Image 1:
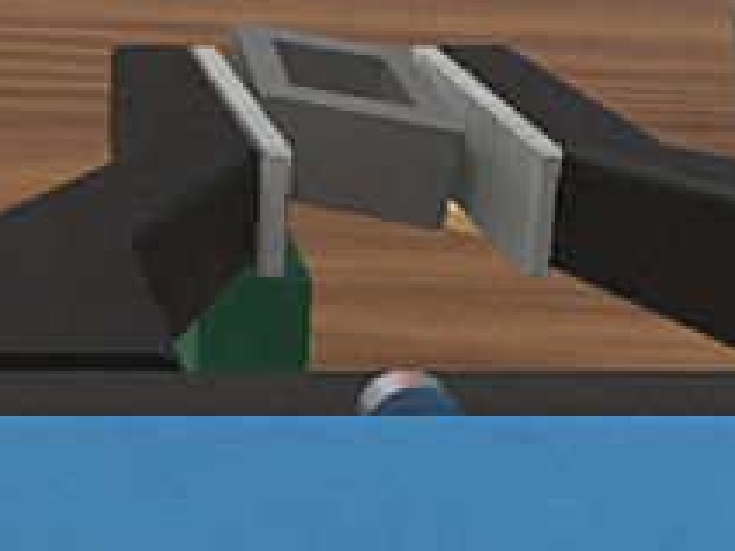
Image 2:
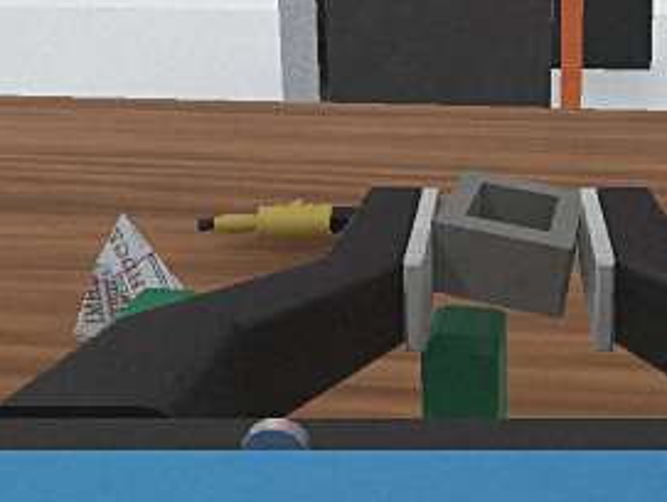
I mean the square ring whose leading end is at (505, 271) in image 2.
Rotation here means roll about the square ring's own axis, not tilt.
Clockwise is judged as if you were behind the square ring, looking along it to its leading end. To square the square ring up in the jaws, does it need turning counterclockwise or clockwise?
Counterclockwise

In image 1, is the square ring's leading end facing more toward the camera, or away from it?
Away

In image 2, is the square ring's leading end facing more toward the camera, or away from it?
Away
